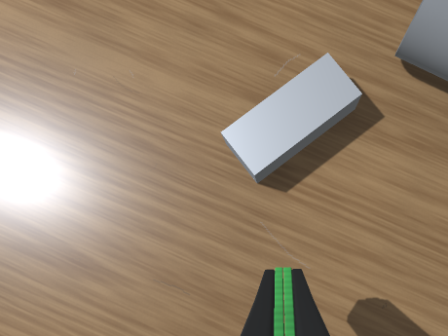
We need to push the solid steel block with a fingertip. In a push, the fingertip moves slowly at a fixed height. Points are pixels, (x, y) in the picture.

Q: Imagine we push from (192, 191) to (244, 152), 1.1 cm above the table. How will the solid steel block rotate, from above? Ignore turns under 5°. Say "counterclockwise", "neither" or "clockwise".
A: neither

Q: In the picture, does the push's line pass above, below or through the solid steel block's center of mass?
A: Through it

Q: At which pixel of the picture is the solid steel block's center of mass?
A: (291, 120)

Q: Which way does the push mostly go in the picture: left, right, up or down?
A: right
